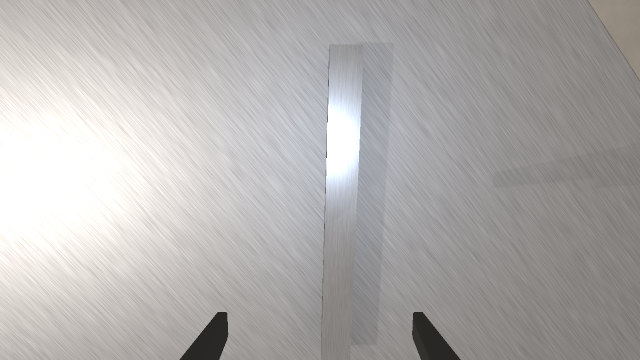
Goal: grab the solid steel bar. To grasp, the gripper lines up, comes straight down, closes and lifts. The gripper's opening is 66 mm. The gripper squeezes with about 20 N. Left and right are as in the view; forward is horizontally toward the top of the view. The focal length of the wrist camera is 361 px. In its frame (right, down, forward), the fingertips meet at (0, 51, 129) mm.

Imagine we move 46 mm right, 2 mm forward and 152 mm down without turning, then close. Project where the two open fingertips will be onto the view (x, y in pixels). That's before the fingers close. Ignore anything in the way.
(337, 210) and (422, 210)

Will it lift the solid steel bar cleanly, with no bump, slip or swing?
No.
